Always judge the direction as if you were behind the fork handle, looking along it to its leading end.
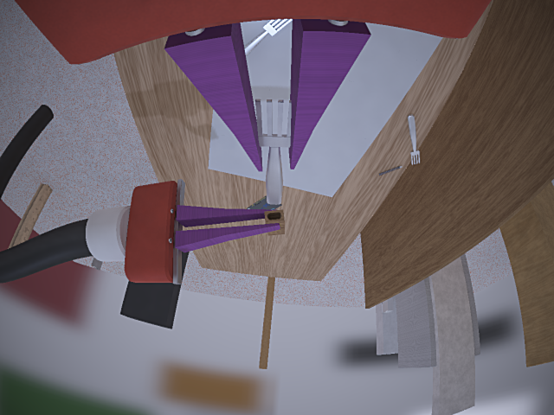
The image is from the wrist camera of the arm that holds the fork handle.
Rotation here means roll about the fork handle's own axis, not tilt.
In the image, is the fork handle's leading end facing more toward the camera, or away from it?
away
